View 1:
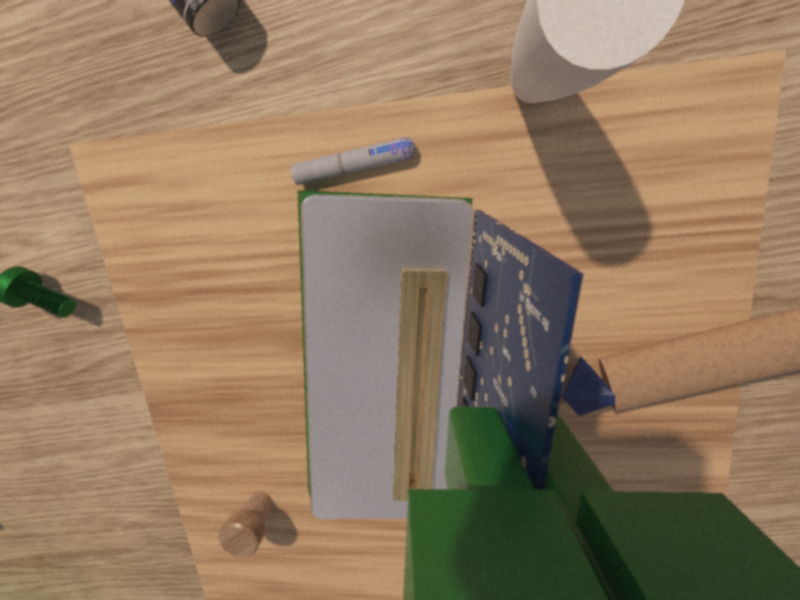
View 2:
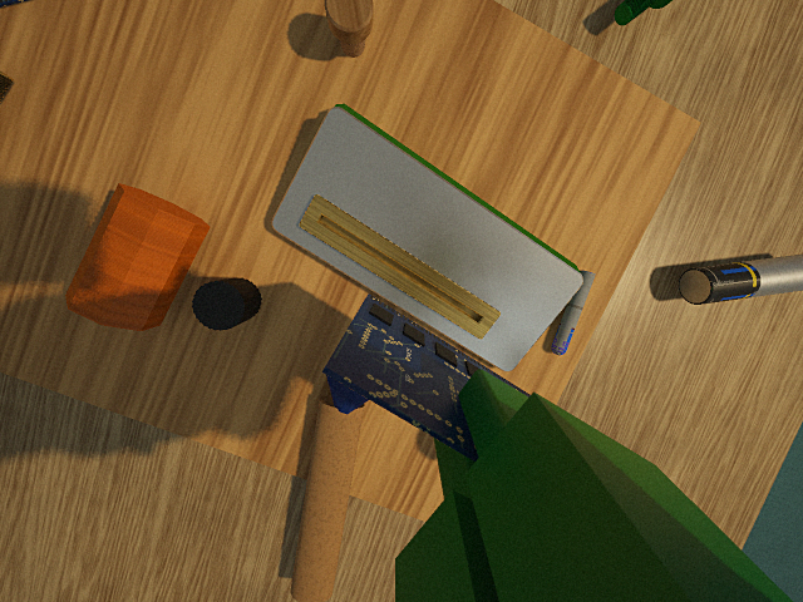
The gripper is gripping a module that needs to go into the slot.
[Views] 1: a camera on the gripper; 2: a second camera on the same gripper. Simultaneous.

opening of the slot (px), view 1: [418, 396]
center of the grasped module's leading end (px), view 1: [463, 359]
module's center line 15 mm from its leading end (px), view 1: [473, 383]
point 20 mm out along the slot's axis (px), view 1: [422, 422]
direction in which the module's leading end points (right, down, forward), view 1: [-0.06, -0.34, 0.94]
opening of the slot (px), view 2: [403, 271]
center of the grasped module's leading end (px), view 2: [464, 355]
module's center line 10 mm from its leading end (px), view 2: [467, 366]
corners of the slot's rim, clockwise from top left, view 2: [322, 215], [482, 317], [477, 322], [318, 221]
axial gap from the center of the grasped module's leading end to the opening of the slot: 40.6 mm
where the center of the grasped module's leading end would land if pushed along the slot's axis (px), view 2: [452, 323]
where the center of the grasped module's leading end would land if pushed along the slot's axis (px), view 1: [445, 316]
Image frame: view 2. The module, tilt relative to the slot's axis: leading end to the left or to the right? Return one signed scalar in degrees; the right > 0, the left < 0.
+2
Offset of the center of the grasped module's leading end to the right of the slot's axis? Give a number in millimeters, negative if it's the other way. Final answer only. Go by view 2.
+18.7
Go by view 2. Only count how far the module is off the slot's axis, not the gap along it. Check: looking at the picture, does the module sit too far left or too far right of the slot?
Too far right
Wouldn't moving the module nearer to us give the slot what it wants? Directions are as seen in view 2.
Yes
